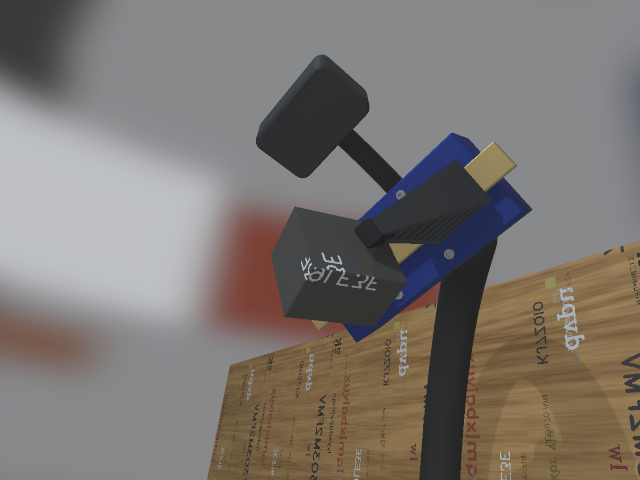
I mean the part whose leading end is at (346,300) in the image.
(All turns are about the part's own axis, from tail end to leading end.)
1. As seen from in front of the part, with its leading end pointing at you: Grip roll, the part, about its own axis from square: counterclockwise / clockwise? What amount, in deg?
16.3° counterclockwise
